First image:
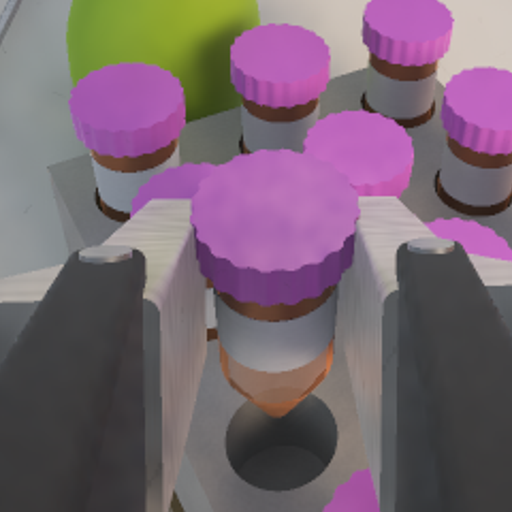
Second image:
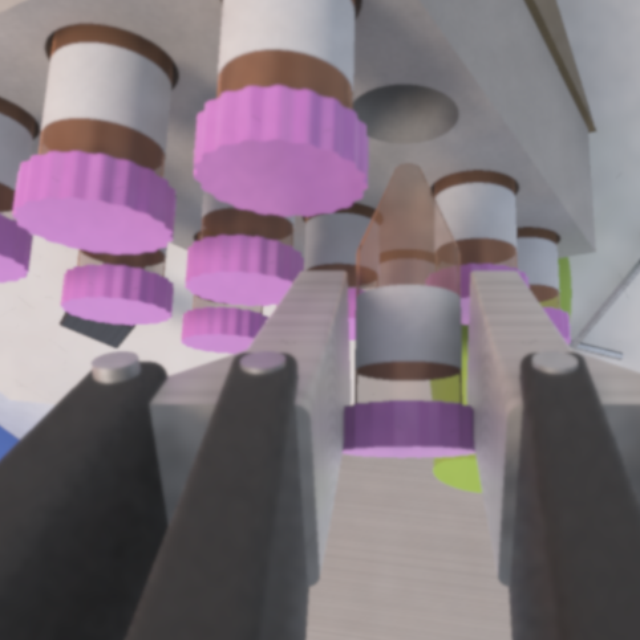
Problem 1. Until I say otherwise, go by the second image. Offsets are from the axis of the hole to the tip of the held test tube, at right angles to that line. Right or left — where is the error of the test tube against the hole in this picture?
Right
